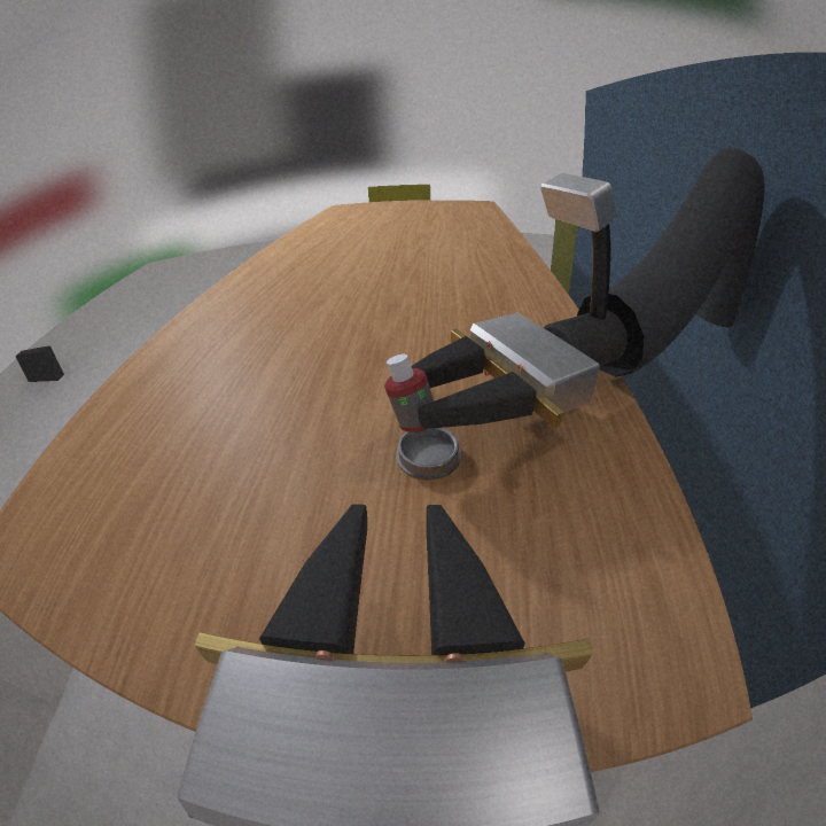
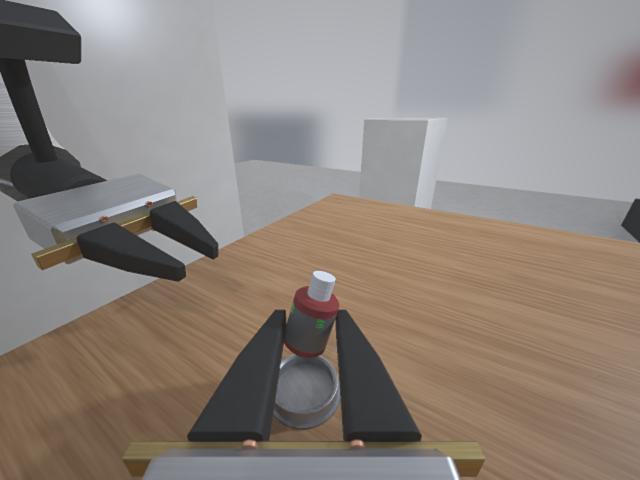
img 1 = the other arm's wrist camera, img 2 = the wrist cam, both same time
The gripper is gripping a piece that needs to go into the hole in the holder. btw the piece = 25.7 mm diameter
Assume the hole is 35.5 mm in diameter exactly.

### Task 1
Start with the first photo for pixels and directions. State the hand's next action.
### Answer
Tilt the piece's rear end 16 deg right and 10 deg to the near side, pivoting on its lower end. Shift the piece 5.3 mm right. Then push it straight in.
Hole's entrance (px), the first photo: (428, 444)
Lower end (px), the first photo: (420, 422)
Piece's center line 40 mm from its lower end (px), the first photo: (399, 366)
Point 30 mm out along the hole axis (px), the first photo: (428, 410)
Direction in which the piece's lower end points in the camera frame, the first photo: [0.31, 0.83, 0.46]
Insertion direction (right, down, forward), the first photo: [0.04, 0.78, 0.62]
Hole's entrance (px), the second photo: (304, 379)
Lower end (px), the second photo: (303, 344)
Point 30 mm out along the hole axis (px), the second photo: (302, 342)
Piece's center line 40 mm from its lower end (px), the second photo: (321, 284)
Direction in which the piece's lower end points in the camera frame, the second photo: [-0.27, 0.93, 0.26]
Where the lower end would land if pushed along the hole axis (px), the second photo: (304, 370)
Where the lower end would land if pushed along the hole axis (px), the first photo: (420, 447)
